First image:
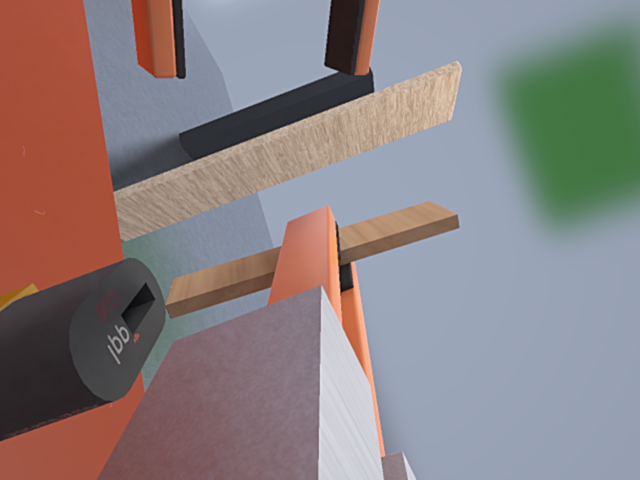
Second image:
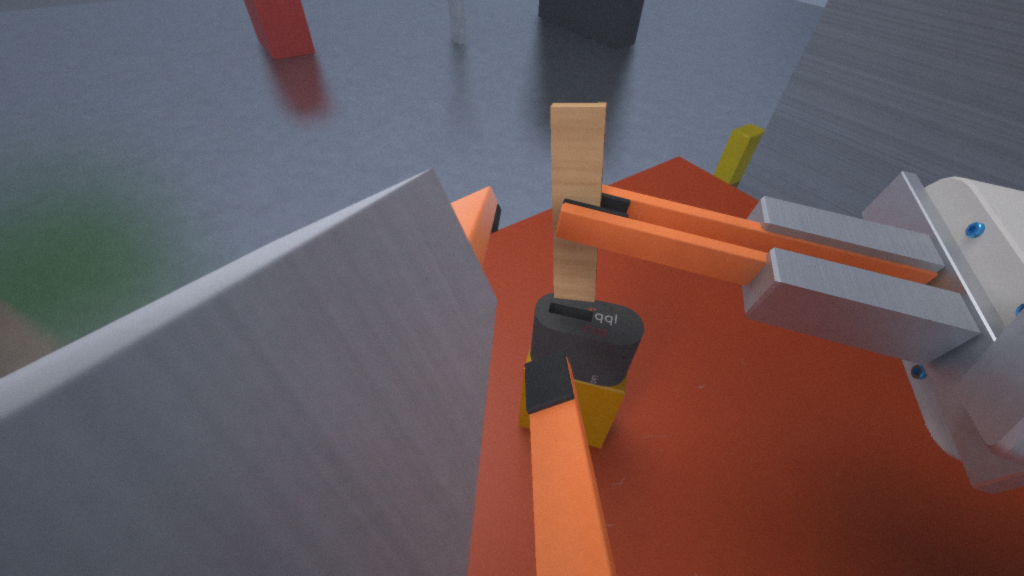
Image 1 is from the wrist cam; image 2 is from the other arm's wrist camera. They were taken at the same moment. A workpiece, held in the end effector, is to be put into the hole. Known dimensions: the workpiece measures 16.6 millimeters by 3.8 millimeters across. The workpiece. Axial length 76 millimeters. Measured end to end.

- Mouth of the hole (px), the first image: (139,306)
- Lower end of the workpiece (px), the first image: (171,297)
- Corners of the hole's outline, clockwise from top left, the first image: (145,281), (155,299), (132,335), (120,315)
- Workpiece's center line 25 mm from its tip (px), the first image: (265,268)
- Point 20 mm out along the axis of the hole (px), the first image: (211,280)
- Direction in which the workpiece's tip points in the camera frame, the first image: [-0.95, 0.29, -0.11]
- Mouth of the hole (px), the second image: (570,311)
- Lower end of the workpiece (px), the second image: (574,297)
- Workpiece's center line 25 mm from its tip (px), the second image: (575,246)
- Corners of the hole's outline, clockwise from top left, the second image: (550,302), (593,311), (591,321), (548,312)
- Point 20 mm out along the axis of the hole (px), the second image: (577,279)
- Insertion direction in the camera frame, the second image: [-0.03, 0.69, 0.73]
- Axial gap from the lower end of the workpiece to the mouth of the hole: 0.009 m
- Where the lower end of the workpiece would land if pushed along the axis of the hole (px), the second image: (571,311)
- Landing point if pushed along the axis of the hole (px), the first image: (140,309)
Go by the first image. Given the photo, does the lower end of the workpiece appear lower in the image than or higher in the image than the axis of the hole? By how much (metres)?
0.001 m lower
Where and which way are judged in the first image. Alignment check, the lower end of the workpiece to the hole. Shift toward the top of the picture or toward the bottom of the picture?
Up
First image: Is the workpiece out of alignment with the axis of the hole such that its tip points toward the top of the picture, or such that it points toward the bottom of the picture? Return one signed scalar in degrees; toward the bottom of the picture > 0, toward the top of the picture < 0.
-2.9
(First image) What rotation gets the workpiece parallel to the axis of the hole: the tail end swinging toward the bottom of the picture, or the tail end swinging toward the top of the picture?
Up
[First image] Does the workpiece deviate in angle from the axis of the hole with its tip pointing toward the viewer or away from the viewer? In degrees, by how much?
9.7 degrees toward
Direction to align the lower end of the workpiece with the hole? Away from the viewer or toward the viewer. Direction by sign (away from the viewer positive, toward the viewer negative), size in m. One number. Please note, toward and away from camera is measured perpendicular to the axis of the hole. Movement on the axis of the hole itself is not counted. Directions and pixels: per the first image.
0.000
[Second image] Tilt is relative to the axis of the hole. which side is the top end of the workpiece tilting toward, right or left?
left
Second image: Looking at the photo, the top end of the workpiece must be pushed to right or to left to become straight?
right
